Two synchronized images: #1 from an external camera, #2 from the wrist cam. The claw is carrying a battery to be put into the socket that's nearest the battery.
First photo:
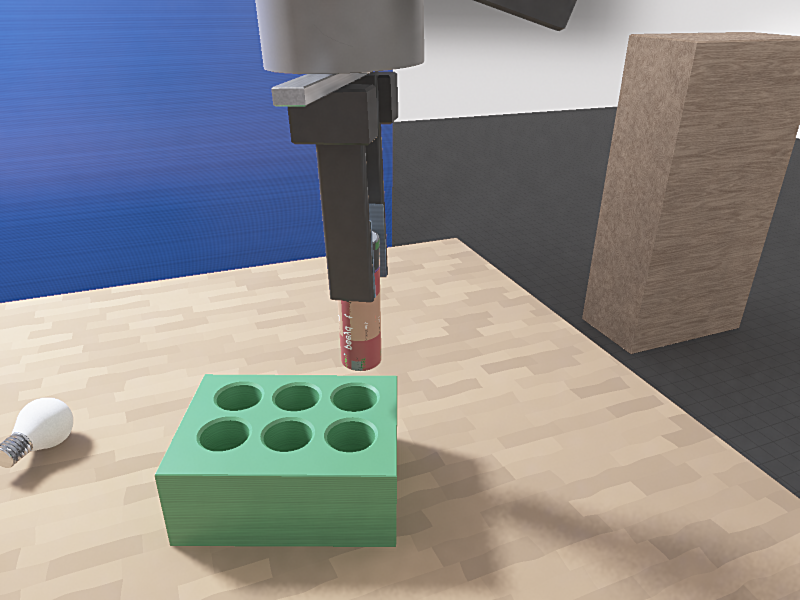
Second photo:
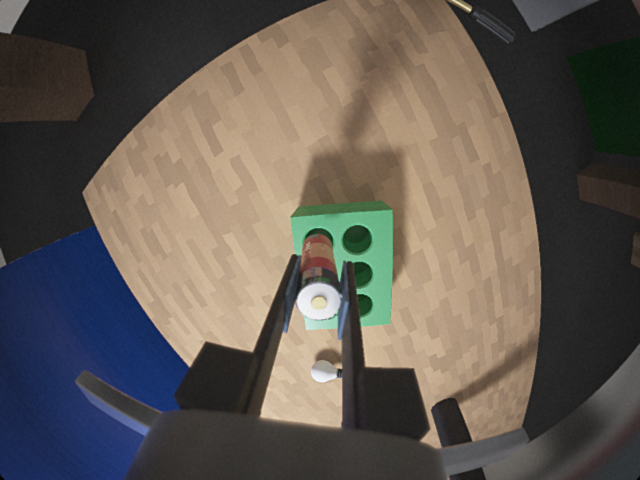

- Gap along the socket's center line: 24.3 mm
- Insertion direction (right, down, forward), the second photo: [0.05, -0.30, 0.95]
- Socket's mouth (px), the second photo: (318, 242)
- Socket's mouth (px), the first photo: (355, 396)
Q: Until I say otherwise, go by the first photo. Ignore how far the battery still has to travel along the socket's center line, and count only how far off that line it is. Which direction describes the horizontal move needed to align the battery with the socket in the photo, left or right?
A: Left
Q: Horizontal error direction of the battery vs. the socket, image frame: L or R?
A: R
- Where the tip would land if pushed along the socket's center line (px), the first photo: (362, 397)
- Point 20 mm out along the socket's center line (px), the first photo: (354, 365)
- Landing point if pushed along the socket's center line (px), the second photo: (319, 237)
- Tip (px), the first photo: (361, 359)
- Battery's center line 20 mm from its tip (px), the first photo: (360, 327)
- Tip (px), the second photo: (317, 248)
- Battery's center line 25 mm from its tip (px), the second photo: (317, 262)
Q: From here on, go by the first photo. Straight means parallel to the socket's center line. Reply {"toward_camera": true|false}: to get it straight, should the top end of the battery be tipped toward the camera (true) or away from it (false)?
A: {"toward_camera": false}
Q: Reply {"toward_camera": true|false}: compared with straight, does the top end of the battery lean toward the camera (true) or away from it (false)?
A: {"toward_camera": true}
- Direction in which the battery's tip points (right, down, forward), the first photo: [0.00, 0.85, 0.52]
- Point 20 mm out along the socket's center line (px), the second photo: (317, 251)
